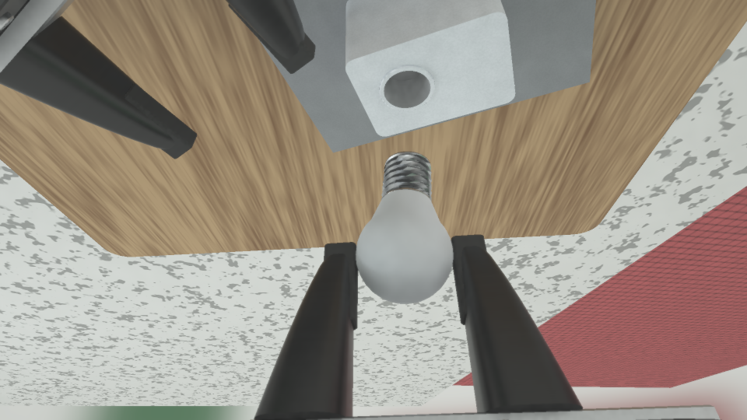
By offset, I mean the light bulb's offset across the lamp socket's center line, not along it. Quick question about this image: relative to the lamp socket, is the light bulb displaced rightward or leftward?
It's displaced leftward.
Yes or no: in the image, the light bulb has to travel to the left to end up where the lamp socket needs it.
No
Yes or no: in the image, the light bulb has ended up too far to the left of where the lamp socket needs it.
Yes
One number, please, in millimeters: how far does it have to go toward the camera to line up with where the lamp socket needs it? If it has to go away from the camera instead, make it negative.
+5.6 mm
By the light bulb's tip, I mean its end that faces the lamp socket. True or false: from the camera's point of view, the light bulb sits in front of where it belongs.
False
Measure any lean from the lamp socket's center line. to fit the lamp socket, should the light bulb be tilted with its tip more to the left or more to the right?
left
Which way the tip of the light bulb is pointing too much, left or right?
It points too much to the right.
